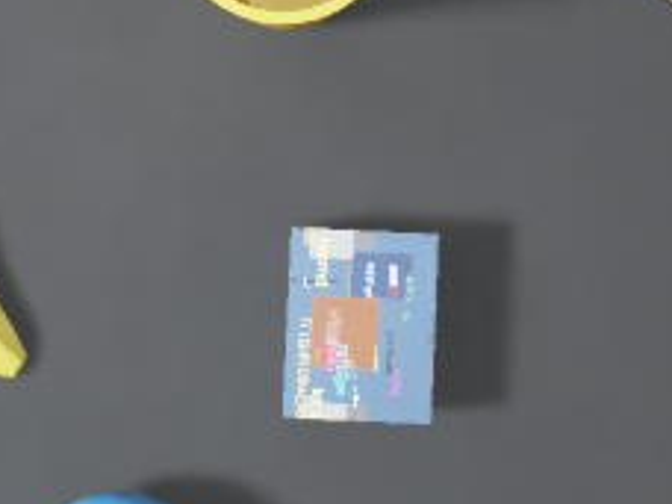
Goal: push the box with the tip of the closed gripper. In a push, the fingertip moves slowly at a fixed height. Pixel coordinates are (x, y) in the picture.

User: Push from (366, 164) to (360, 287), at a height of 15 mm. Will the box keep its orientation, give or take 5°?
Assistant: Yes.

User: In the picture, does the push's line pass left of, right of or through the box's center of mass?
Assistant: Through it

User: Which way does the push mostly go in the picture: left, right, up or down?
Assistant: down
